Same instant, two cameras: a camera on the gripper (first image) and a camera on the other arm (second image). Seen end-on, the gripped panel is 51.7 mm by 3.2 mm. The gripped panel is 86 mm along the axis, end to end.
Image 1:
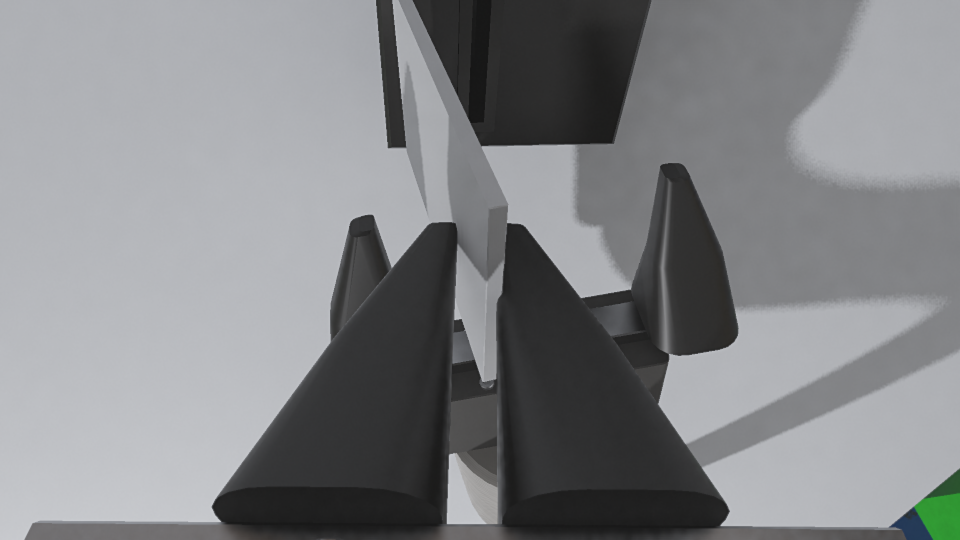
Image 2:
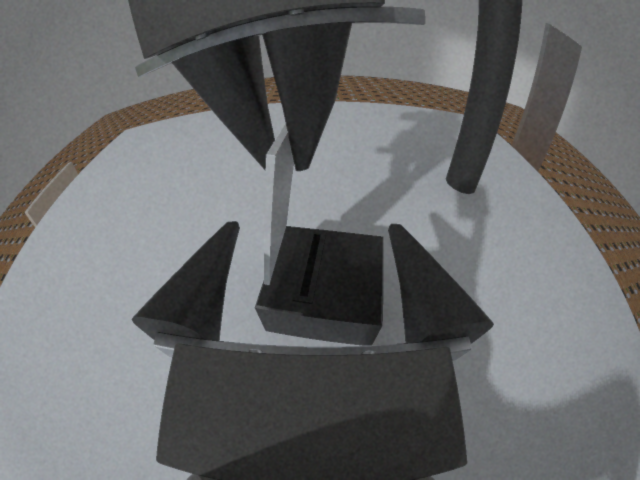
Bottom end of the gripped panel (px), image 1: (405, 76)
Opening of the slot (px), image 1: (480, 44)
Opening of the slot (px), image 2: (311, 262)
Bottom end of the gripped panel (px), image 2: (276, 251)
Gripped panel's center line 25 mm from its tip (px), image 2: (278, 225)
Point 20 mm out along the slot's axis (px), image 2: (310, 242)
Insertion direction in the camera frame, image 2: [0.01, 0.67, 0.74]
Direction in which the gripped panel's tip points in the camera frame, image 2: [-0.16, 0.64, 0.75]
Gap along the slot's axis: 11.4 mm
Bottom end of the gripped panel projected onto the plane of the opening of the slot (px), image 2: (278, 262)
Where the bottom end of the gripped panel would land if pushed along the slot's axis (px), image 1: (404, 56)
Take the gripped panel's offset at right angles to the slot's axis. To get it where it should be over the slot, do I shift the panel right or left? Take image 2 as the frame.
right
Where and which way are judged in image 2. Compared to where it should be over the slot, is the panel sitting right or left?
left
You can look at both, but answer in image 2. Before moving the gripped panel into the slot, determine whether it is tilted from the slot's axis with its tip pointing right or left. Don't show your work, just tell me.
Left
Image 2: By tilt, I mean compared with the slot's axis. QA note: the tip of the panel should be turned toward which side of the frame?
Right
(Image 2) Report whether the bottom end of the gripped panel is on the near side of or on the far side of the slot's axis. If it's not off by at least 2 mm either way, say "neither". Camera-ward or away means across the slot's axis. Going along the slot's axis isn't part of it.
Far side
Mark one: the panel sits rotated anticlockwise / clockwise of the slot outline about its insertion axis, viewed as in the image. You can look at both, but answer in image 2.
anticlockwise
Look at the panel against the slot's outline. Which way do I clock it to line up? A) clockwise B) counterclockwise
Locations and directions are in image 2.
A
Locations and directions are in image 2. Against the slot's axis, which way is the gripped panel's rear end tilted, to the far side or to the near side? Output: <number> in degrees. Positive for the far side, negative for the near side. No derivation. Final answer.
-3
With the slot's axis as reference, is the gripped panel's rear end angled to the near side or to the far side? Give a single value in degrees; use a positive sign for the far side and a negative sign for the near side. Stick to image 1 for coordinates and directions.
+1
